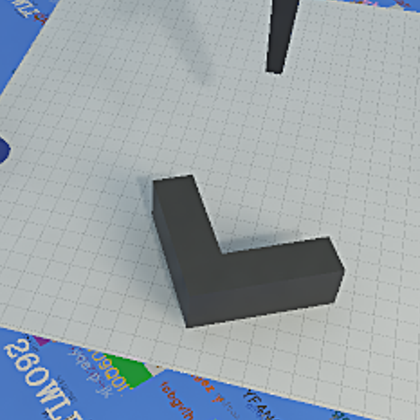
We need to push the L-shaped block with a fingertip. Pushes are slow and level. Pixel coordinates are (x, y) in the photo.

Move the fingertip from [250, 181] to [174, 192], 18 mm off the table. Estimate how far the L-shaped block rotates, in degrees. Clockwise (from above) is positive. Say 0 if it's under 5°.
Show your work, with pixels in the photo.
In the photo, it goes mostly left.
The center of mass is at [225, 260]. Projected to the push's height, it's at [226, 255].
The push's line passes above the center of mass.
Pushing left, above the center of mass, turns it counterclockwise.
Answer: -17
